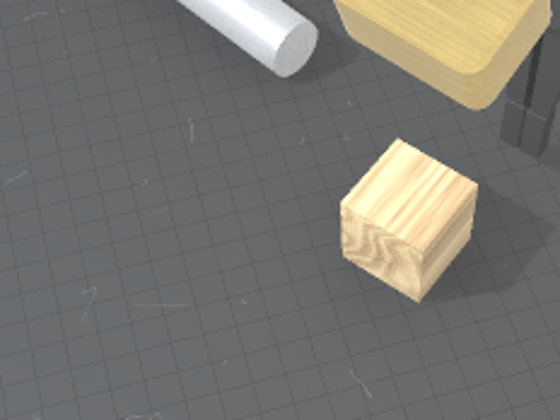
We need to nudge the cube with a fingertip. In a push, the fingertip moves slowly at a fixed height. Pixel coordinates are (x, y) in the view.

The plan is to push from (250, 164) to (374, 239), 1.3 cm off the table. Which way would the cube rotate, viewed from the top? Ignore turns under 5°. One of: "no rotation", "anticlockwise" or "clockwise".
anticlockwise
